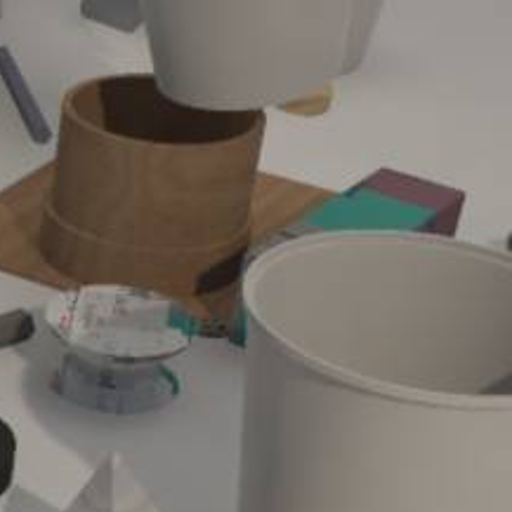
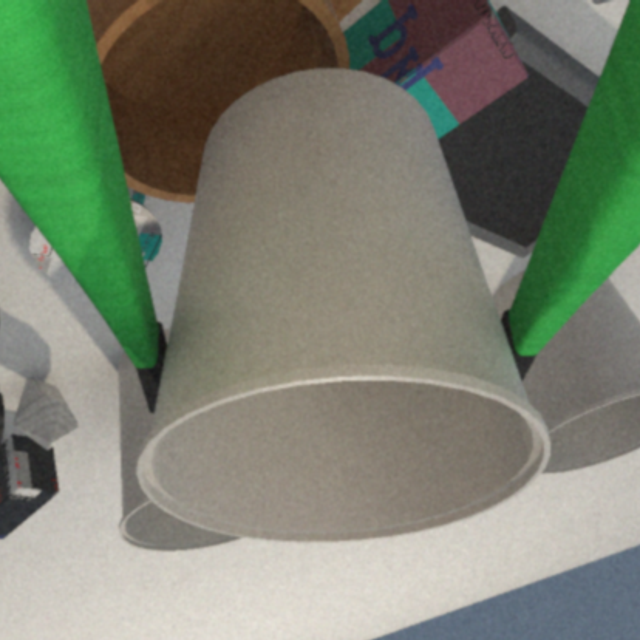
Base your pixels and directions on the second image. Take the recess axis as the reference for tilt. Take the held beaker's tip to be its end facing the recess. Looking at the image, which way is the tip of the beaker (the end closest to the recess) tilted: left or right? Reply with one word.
right
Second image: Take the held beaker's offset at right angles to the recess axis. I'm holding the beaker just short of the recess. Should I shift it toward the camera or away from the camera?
I should shift it toward the camera.
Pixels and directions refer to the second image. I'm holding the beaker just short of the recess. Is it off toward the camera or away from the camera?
It's off away from the camera.
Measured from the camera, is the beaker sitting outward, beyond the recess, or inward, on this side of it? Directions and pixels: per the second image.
Outward
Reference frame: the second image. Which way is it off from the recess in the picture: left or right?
Right
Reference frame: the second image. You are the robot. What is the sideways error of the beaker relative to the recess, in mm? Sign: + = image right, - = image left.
+17 mm
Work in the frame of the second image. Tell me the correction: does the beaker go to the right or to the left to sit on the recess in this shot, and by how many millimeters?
To the left, 17 millimeters
